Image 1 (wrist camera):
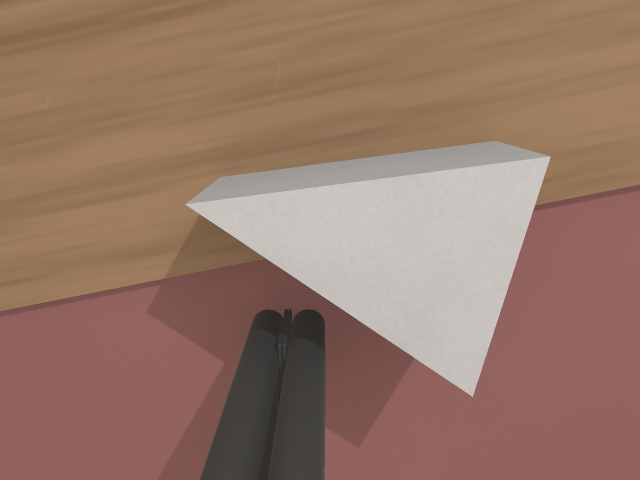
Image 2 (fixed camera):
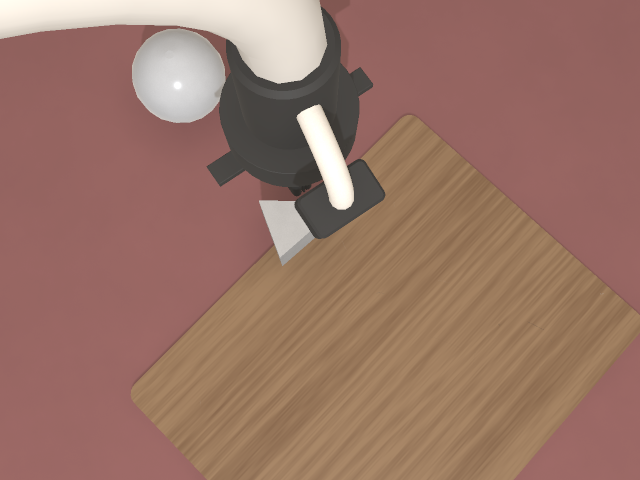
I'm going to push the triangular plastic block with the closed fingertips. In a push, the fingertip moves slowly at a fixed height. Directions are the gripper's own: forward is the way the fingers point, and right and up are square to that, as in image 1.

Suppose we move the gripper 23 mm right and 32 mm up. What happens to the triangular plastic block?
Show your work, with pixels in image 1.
The push goes from (289, 353) to (384, 224).
In image 1, it goes mostly up.
The center of mass is at (392, 234). Projected to the push's height, it's at (386, 220).
The push's line passes through the center of mass.
Pushing up, through the center of mass, slides it with almost no turn.
Answer: It slides along with almost no turn.

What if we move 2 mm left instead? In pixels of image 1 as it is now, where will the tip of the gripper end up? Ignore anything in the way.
(283, 353)

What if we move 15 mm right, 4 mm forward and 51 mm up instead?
(349, 140)
